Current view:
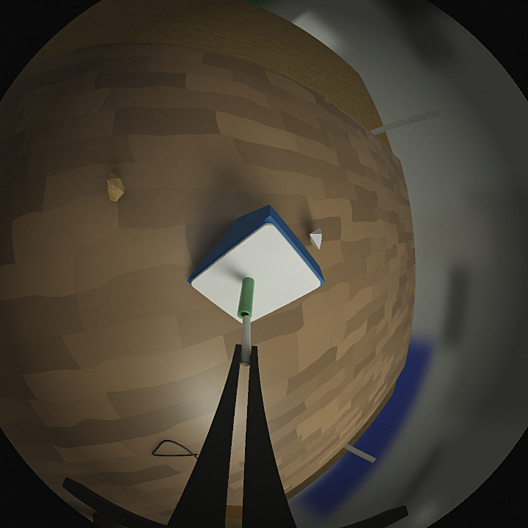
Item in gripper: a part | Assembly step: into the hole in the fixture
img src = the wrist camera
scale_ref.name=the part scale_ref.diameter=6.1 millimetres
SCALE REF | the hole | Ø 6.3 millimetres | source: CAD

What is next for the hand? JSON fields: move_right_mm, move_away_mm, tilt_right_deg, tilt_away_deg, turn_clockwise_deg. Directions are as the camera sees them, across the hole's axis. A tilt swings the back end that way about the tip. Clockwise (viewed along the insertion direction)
{"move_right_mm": -1.9, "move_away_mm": -1.0, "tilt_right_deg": -3, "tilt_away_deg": 6, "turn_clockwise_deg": 0}
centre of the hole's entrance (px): (244, 315)
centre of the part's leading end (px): (246, 317)
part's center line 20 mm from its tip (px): (246, 338)
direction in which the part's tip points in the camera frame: [-0.04, -0.51, 0.86]
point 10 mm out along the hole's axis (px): (243, 325)
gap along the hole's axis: 1.5 mm
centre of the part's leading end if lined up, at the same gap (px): (244, 316)
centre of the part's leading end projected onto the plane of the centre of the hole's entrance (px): (246, 316)
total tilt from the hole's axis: 6°
